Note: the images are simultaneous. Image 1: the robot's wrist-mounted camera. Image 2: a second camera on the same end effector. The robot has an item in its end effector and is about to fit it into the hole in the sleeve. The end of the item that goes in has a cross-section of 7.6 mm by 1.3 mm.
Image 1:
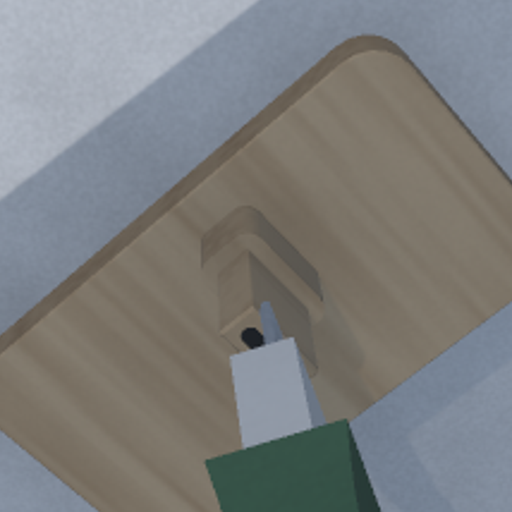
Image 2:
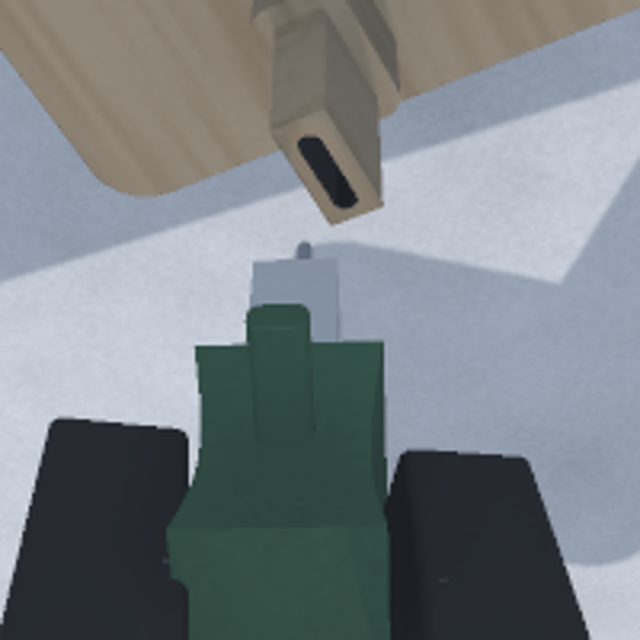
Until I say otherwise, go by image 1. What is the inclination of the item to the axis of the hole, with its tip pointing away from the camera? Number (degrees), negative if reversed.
-12
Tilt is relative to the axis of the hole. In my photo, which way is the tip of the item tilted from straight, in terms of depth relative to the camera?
Toward the camera
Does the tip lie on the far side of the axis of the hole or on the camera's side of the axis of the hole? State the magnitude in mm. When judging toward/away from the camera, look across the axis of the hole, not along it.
Camera's side, 6.7 mm
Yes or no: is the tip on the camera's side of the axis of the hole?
Yes
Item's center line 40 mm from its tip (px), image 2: [289, 601]
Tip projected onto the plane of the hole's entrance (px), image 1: [269, 299]
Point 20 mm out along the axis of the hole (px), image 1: [280, 458]
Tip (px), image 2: [306, 269]
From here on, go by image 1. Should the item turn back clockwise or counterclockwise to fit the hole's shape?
counterclockwise
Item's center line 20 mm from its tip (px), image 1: [298, 459]
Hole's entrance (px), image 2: [327, 172]
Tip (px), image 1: [271, 320]
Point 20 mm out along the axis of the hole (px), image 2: [329, 348]
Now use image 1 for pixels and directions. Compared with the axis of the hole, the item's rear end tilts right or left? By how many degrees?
Right, 3 deg
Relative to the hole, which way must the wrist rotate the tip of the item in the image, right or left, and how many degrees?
Right, 3 degrees
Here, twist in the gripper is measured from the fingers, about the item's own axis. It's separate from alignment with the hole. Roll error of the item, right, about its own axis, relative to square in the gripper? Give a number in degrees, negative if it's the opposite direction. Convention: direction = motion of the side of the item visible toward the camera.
-12
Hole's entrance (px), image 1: [269, 354]
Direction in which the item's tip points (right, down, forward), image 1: [-0.11, -0.64, 0.76]
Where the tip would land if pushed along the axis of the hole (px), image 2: [307, 232]
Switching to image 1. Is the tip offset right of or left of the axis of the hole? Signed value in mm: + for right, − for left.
0.6
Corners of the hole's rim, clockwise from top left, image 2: [296, 142], [315, 134], [358, 202], [339, 209]
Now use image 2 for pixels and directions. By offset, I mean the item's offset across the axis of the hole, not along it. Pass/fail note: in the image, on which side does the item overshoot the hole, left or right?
Left
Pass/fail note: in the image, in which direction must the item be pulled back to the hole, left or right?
Right
